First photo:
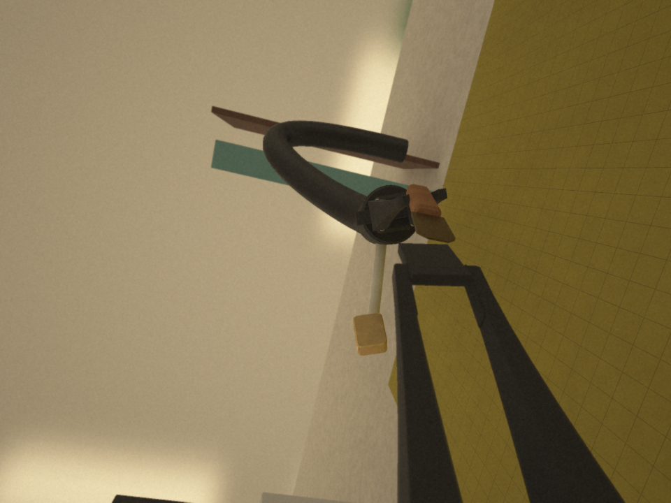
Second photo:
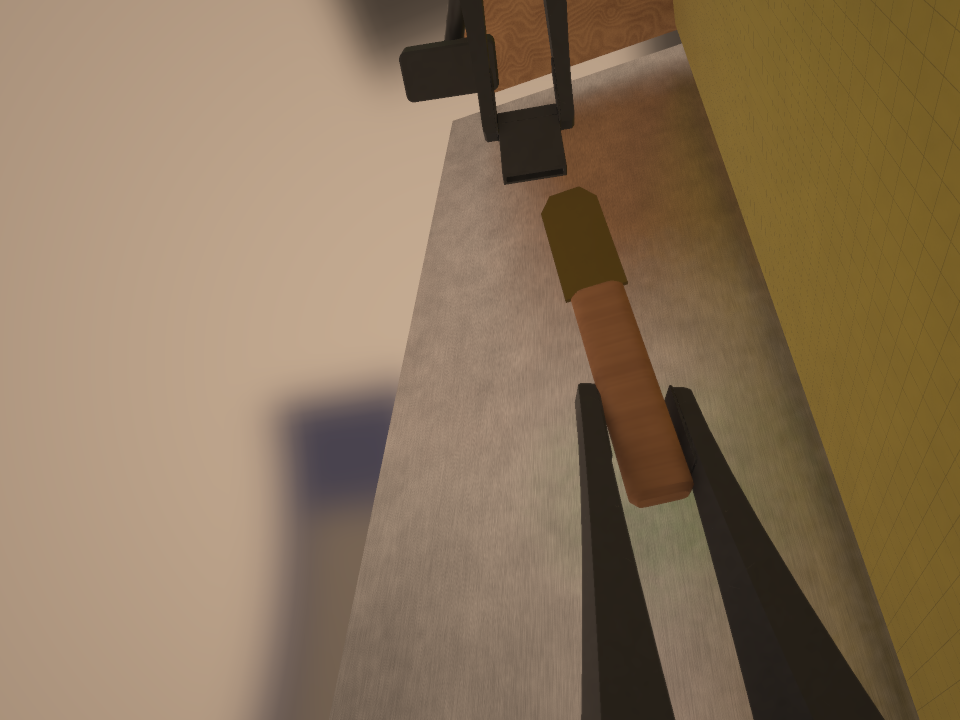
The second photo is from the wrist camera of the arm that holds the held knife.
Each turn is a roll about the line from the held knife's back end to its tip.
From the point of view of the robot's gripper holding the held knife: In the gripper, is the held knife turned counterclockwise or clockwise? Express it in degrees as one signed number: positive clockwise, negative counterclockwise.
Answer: -19
